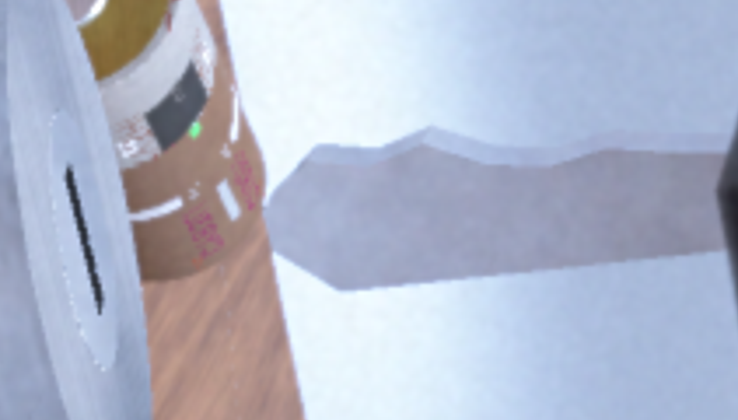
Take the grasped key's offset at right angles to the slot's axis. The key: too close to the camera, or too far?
Too close
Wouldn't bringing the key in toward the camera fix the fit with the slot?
No
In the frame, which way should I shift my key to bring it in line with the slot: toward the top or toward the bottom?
top
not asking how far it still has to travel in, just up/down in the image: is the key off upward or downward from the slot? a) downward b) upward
a
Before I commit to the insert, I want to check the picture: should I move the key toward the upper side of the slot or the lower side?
Move it toward the upper side in the picture.
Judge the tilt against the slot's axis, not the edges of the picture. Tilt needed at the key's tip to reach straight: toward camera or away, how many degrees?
Toward, 10°
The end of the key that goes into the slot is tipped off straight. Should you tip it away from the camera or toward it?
toward
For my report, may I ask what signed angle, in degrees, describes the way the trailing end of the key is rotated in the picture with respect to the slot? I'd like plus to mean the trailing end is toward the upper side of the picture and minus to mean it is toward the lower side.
-4°
